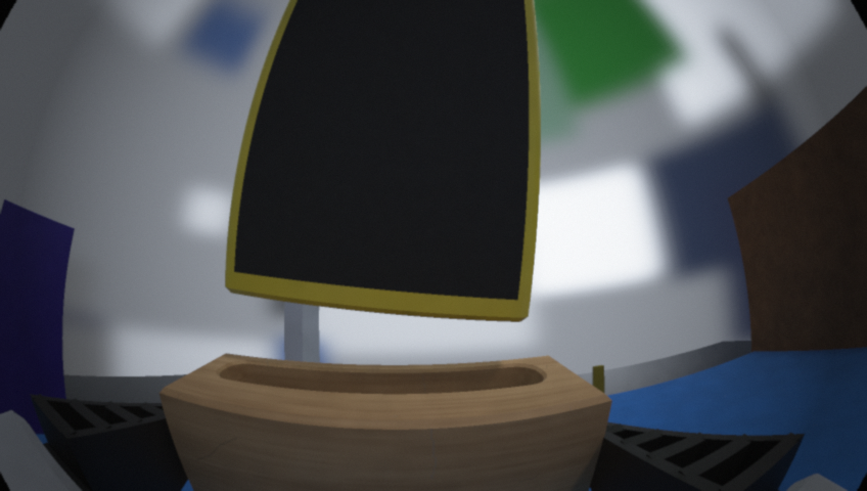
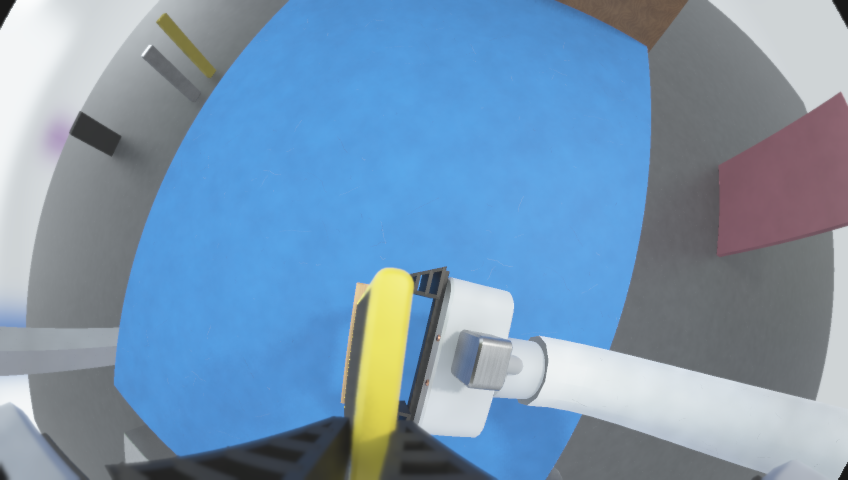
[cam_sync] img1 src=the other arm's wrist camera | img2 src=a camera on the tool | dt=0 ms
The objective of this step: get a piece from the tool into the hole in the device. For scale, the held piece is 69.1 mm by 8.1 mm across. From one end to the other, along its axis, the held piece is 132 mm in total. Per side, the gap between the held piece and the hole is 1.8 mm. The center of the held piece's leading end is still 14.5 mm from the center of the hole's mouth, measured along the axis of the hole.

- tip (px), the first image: (369, 309)
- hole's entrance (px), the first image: (374, 380)
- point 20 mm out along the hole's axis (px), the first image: (370, 285)
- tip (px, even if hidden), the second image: (356, 353)
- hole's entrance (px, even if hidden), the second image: (362, 348)
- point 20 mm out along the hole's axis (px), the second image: (362, 354)
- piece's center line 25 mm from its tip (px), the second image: (357, 359)
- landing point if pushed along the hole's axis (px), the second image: (356, 348)
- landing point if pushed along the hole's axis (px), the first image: (372, 373)
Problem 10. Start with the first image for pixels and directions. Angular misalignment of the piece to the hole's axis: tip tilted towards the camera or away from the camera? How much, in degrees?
2° away
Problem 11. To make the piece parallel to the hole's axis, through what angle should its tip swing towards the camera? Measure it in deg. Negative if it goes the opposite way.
2
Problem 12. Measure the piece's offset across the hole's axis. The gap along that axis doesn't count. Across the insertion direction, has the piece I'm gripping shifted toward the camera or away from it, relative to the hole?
It has shifted away from the camera.
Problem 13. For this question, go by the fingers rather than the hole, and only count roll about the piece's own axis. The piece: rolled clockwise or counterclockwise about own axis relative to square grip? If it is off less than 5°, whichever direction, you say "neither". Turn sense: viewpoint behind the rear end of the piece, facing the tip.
clockwise
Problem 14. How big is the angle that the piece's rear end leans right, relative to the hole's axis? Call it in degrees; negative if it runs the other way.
5
